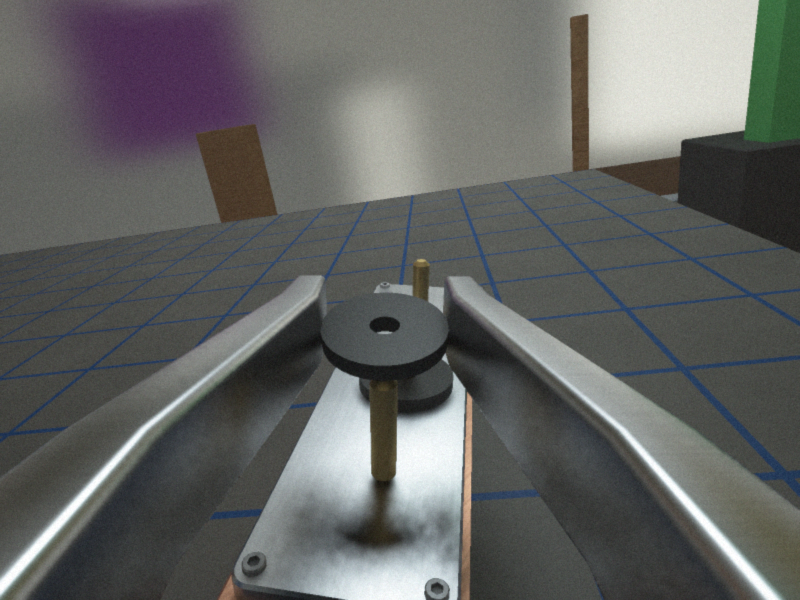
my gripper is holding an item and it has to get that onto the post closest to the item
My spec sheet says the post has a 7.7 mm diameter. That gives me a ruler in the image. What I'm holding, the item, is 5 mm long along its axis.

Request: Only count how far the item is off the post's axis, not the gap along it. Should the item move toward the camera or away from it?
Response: toward
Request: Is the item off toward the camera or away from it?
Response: away
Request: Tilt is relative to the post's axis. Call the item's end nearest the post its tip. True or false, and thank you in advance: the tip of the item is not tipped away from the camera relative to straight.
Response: False
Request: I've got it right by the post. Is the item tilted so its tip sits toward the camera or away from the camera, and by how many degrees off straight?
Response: Tip away from the camera, 8.5°
